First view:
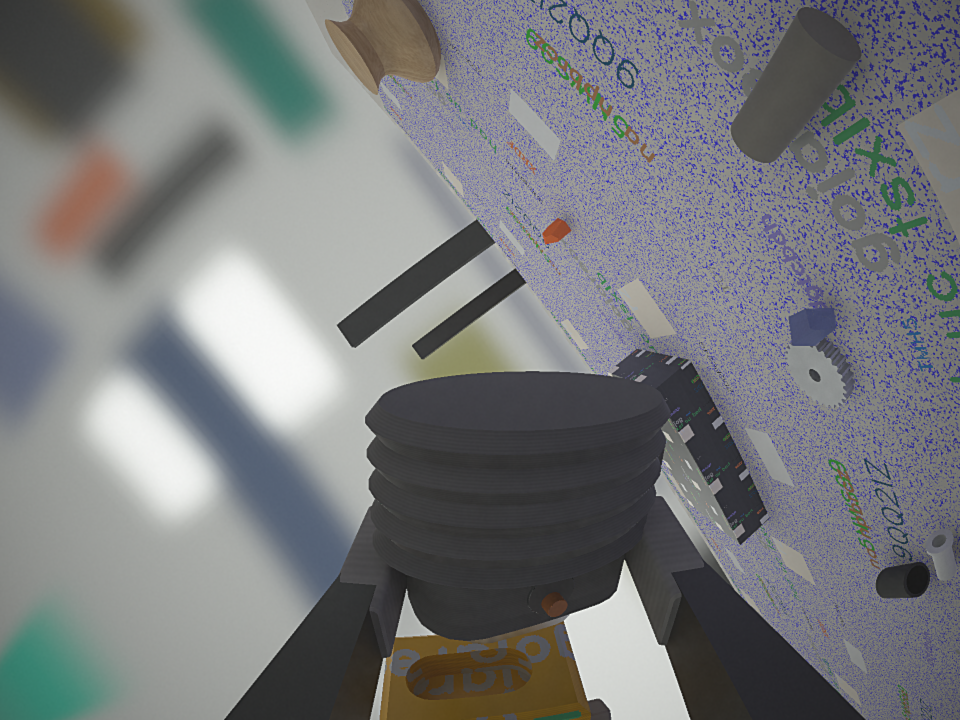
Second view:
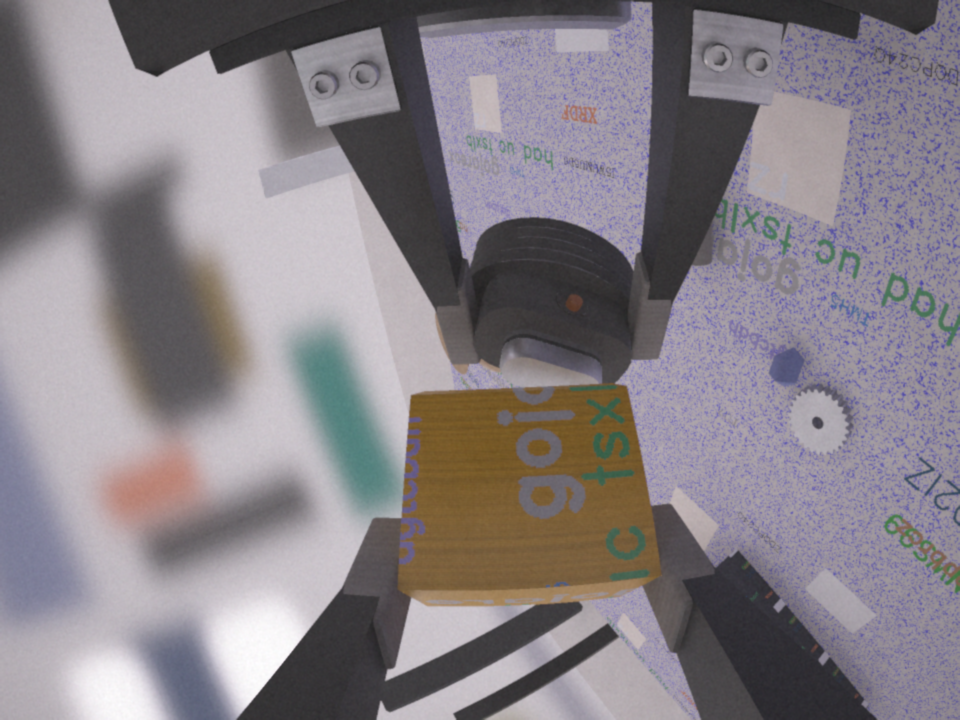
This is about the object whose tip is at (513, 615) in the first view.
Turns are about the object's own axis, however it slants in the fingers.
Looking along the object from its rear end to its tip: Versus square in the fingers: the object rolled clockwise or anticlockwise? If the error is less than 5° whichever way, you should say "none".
Anticlockwise
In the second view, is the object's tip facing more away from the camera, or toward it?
Toward
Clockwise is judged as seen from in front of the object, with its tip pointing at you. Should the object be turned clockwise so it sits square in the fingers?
No
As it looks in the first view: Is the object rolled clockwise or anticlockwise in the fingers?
Anticlockwise
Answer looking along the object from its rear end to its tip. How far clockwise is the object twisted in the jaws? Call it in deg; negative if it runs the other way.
-22.6
